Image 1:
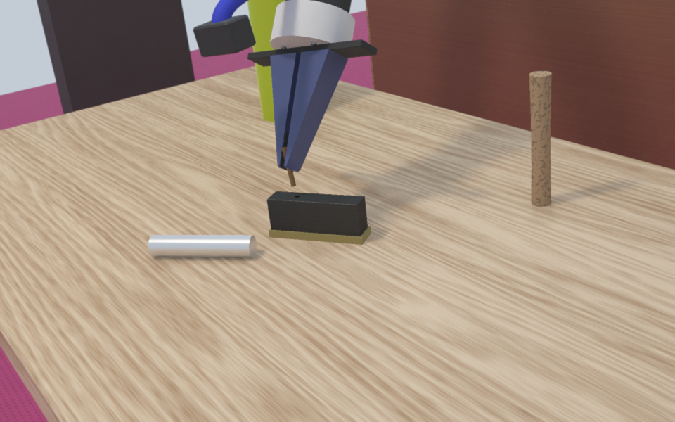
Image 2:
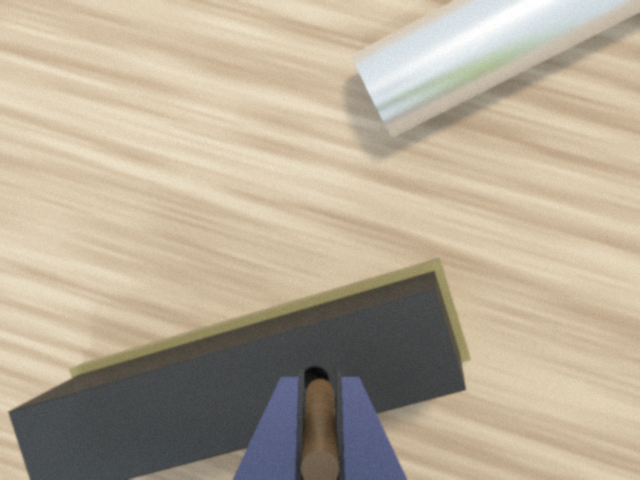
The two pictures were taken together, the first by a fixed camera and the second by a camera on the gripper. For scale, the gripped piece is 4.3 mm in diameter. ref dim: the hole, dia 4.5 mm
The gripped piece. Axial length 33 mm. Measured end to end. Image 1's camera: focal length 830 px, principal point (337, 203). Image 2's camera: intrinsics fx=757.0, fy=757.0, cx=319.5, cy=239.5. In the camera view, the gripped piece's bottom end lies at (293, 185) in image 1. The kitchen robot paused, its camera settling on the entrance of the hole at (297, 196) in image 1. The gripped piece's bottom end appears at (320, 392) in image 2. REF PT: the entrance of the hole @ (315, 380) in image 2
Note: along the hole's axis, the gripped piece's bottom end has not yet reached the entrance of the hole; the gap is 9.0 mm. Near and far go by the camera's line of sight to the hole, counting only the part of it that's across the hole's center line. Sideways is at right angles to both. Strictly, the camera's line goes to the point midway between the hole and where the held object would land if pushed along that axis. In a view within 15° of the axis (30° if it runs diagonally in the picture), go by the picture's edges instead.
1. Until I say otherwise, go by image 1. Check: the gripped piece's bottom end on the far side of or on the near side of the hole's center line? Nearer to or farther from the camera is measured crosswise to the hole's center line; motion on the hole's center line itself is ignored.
far side

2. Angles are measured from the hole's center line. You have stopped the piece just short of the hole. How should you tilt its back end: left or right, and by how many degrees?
Right, 6°

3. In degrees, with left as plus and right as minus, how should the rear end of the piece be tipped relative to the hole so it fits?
-6°

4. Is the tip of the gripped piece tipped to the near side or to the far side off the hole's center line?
near side

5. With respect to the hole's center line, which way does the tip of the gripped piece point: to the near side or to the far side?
near side

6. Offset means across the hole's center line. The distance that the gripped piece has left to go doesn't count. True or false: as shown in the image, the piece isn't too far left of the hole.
False

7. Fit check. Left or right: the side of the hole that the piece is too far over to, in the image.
Left
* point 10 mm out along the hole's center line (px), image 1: (295, 185)
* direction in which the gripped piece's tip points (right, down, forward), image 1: [0.22, 0.93, 0.30]
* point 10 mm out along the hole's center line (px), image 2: (305, 396)
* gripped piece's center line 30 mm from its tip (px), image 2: (320, 459)
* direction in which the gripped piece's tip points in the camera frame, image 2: [0.00, -0.06, 1.00]
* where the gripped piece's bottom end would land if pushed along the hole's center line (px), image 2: (327, 378)
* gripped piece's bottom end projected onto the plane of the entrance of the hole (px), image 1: (295, 196)
